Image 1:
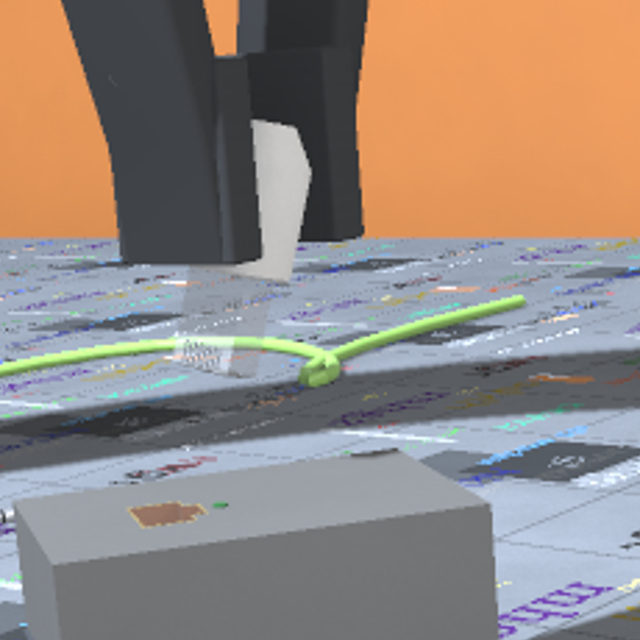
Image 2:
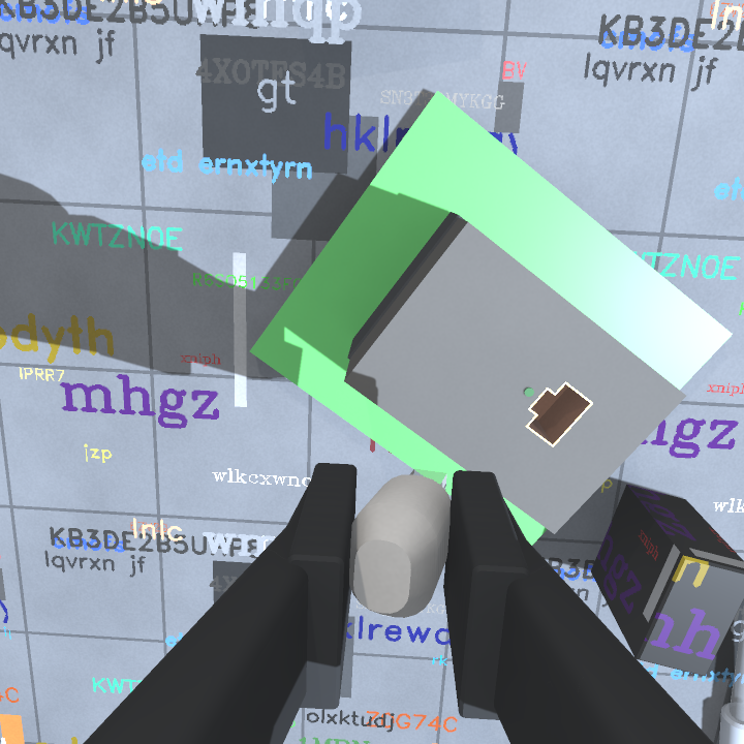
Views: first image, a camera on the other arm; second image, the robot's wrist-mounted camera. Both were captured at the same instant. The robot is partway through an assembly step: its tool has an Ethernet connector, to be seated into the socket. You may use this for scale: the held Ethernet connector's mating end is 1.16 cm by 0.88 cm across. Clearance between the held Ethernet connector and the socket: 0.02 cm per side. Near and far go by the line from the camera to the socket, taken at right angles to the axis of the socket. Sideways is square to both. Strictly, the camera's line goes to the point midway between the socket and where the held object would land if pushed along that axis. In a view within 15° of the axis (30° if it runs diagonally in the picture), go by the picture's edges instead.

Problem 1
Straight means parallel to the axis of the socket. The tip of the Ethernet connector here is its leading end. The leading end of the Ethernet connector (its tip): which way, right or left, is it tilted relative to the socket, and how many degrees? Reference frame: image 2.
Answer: Right, 9°

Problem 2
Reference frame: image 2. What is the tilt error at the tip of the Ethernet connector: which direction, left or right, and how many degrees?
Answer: Right, 9°

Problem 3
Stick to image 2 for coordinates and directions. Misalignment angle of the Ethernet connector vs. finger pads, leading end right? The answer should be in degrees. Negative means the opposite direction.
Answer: 14

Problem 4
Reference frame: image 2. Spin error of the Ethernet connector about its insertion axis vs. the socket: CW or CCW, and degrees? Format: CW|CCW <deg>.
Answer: CCW 34

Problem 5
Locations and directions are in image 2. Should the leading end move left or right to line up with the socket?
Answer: Right

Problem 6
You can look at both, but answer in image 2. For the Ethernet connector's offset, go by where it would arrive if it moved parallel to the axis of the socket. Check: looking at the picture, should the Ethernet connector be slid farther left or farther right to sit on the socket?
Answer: Farther right

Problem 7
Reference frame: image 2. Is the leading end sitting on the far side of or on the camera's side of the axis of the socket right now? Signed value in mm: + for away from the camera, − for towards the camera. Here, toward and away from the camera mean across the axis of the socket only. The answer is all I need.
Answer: 1.2

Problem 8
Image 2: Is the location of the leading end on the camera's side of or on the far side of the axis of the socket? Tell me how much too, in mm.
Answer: Far side, 1.2 mm

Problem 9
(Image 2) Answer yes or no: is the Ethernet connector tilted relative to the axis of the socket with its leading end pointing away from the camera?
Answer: Yes

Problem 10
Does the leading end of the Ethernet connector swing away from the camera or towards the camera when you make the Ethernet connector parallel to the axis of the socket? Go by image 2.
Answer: Towards
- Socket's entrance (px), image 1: (161, 514)
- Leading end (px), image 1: (213, 370)
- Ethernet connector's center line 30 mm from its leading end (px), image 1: (250, 174)
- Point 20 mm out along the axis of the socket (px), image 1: (147, 374)
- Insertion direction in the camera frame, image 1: [0.10, 0.97, 0.22]
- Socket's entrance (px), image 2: (559, 414)
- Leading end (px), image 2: (428, 498)
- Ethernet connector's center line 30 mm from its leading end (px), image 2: (394, 555)
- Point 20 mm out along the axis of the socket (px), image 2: (585, 451)
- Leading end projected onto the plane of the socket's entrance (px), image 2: (425, 467)
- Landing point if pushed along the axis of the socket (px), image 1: (222, 464)

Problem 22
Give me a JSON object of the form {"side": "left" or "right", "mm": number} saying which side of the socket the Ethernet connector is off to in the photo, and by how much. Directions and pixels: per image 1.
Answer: {"side": "right", "mm": 9.5}
